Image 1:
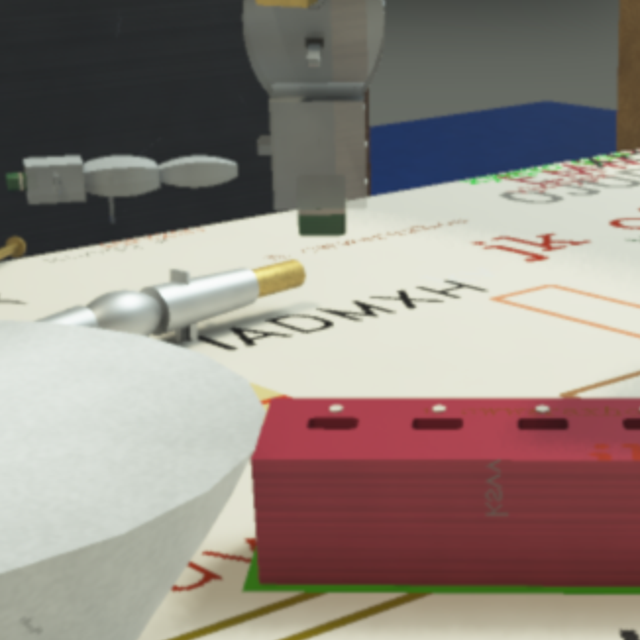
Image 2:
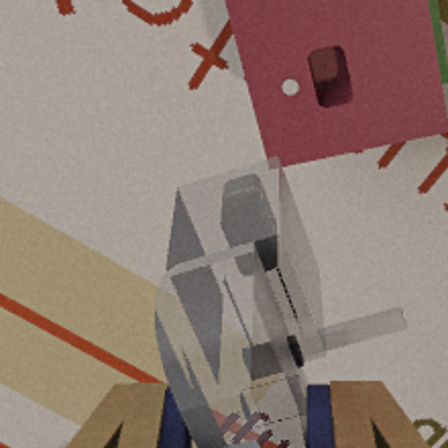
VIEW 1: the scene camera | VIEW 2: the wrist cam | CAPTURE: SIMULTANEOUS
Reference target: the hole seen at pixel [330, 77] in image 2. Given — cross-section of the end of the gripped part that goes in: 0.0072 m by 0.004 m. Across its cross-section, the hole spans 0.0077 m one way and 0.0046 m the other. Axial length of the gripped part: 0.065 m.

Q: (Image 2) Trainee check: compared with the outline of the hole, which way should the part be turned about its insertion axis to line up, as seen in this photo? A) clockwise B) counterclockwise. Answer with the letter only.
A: A
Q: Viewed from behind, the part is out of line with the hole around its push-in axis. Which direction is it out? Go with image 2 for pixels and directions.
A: Counterclockwise
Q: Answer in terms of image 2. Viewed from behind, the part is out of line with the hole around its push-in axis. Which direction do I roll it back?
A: Clockwise
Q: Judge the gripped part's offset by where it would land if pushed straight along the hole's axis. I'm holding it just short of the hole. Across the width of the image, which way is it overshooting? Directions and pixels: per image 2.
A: To the left.
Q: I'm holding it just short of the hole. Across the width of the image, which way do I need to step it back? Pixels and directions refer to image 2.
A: To the right.
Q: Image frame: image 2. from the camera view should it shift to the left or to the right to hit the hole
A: to the right
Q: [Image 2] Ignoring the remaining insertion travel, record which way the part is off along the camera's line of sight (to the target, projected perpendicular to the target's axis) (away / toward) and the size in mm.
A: Away, 3 mm
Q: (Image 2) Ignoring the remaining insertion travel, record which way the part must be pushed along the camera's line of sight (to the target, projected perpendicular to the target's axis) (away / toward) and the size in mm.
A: Toward, 3 mm
